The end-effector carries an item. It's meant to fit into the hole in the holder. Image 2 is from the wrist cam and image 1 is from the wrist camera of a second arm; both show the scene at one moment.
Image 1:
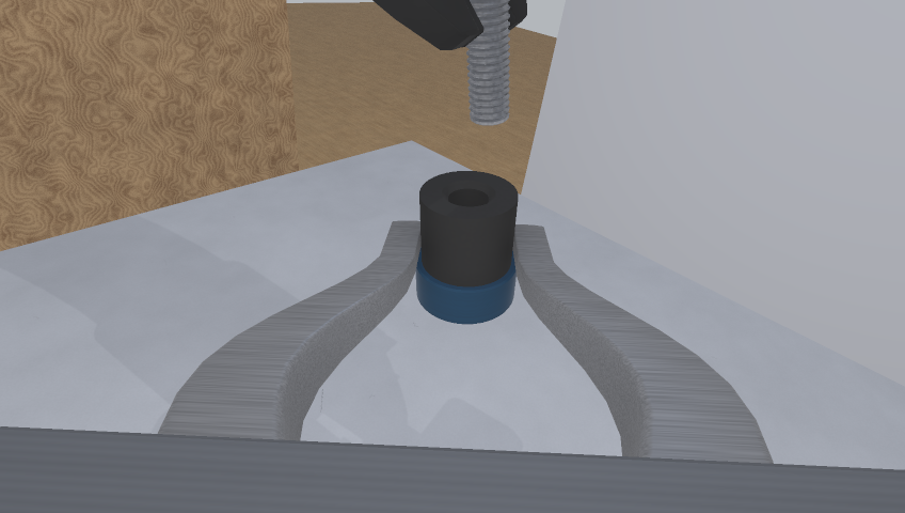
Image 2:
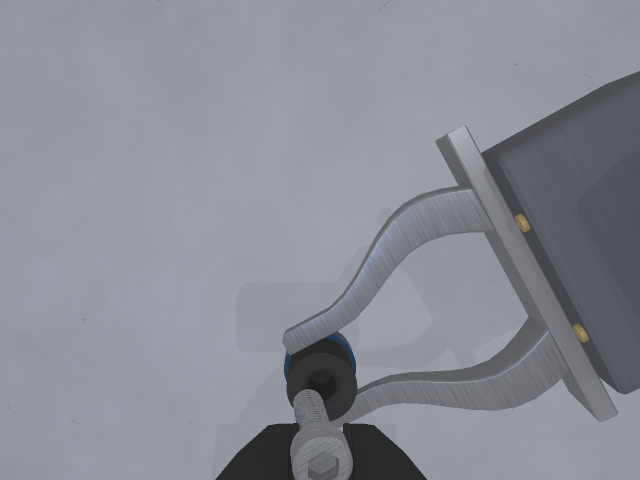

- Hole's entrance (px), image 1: (468, 192)
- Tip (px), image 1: (489, 117)
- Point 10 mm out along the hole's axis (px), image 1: (470, 148)
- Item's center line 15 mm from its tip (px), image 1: (487, 36)
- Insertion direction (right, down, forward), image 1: [-0.01, 0.80, 0.59]
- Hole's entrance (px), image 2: (322, 387)
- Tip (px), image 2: (307, 403)
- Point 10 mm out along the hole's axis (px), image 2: (323, 401)
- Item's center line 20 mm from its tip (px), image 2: (317, 441)
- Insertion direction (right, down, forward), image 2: [-0.03, -0.06, 1.00]
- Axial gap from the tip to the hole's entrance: 15.3 mm
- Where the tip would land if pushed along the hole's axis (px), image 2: (307, 382)
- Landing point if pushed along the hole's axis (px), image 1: (485, 186)
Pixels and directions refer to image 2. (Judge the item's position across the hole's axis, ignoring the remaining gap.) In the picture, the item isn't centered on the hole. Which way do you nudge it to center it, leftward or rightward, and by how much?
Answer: Rightward, 4.2 mm
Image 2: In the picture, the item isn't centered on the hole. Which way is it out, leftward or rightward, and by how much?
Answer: Leftward, 4.2 mm
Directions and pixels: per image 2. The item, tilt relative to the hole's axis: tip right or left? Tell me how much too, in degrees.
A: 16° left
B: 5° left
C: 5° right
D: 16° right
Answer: B
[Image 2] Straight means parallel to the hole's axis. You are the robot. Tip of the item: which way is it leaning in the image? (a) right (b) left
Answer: b
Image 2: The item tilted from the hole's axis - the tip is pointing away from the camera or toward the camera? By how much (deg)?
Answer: 2° toward
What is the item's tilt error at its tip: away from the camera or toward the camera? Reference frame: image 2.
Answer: The tip is off by 2° toward the camera.
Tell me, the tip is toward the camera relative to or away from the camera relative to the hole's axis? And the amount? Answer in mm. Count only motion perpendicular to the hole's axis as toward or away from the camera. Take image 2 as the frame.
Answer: 1.9 mm toward
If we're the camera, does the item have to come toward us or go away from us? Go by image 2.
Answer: away from us
